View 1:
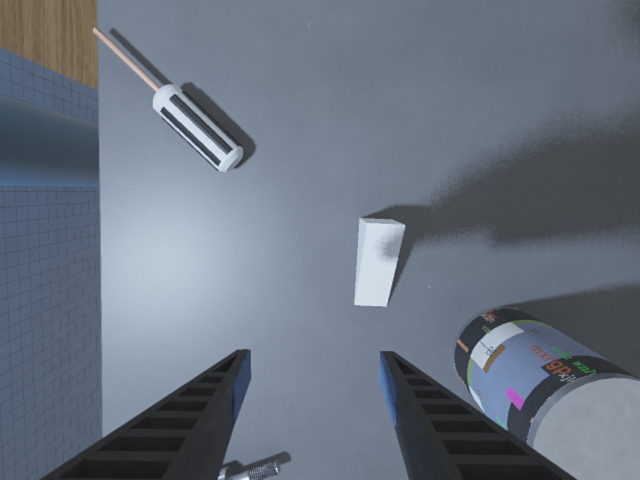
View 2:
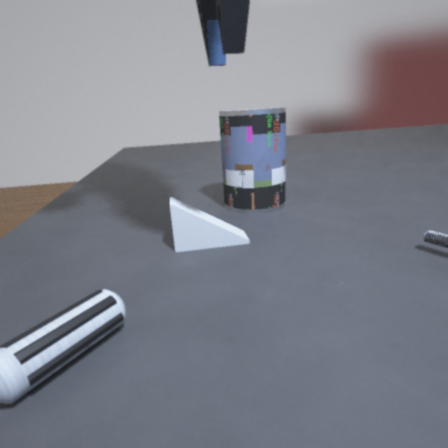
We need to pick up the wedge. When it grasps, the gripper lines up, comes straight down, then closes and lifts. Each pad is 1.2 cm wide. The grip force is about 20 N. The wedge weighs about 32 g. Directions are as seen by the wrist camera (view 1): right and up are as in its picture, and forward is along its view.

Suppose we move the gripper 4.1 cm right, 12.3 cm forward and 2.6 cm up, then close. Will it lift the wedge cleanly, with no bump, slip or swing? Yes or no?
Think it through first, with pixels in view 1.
Open fingertips: (342, 269) and (410, 270)
Their height above the table: 1.7 cm
Way in: clear.
The fingers overlap it by 0.8 cm from their tips.
Width at the pads: 2.3 cm
Once gripped, the pads press on it head-on.
Weight: about 32 g
Center of mass: (376, 253), 1.1 cm horizontally from the middle of where it's gripped
The pads can hold that.
Answer: Yes

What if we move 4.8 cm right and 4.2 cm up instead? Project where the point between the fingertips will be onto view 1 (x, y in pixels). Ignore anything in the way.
(443, 252)

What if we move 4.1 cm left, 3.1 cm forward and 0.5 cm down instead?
(227, 353)
